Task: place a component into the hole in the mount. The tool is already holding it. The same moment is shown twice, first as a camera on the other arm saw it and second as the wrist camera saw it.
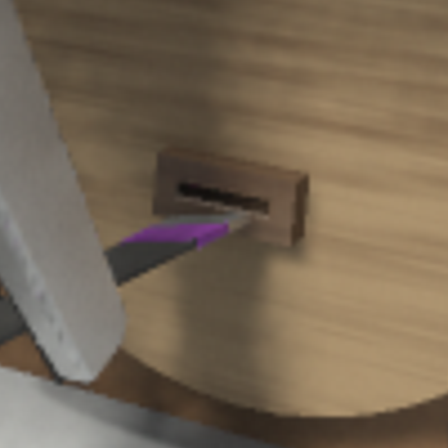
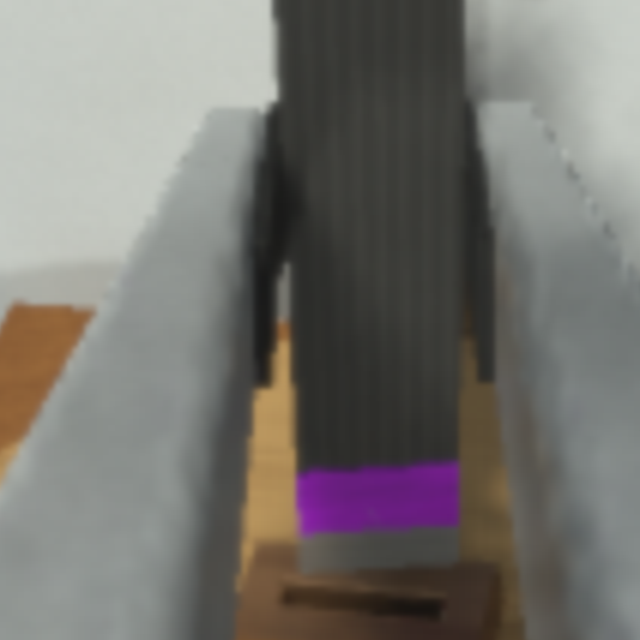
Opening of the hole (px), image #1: (222, 199)
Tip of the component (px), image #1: (210, 219)
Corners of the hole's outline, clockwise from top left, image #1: (178, 182), (268, 202), (267, 216), (177, 196)
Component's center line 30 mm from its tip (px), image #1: (39, 302)
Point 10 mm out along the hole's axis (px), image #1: (184, 223)
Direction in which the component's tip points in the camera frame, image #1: [0.63, -0.23, 0.74]
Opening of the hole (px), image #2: (361, 598)
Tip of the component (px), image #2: (379, 561)
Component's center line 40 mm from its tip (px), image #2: (371, 114)
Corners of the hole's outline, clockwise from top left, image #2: (286, 580), (443, 596), (438, 617), (280, 601)
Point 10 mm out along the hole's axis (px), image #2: (331, 504)
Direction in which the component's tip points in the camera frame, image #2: [0.00, 0.83, 0.56]
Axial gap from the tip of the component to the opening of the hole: 1 mm
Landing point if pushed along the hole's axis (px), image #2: (381, 570)
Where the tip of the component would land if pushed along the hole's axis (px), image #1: (213, 217)
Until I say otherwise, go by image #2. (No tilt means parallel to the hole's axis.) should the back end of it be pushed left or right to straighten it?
left
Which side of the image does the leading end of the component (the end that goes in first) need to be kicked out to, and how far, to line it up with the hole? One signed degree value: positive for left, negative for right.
-10°
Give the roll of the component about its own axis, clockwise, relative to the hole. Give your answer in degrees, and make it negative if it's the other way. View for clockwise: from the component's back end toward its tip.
-17
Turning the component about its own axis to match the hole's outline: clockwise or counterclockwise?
Clockwise
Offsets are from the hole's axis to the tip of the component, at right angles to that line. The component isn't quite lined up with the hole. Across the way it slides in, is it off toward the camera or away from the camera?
away
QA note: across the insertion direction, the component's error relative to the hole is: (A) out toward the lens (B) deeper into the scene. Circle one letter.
B
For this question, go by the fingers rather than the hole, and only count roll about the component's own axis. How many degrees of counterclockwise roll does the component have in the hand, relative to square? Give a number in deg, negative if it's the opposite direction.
2
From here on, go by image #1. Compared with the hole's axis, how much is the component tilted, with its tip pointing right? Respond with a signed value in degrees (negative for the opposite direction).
10
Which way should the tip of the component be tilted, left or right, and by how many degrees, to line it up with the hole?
Left, 10 degrees
